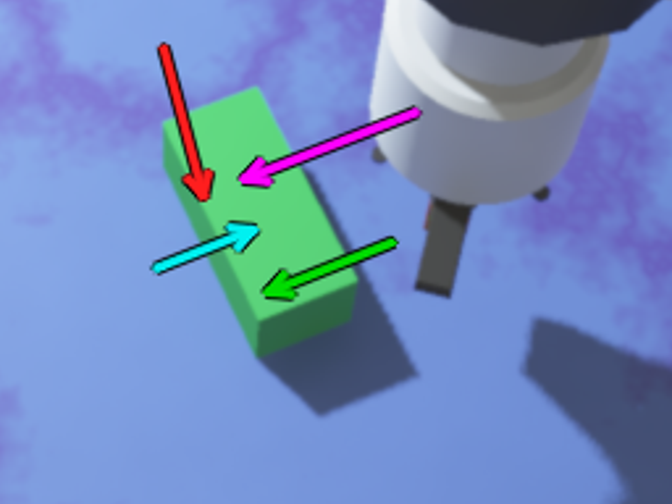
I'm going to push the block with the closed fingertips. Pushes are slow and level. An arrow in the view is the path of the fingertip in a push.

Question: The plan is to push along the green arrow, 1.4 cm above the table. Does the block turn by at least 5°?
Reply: Yes.
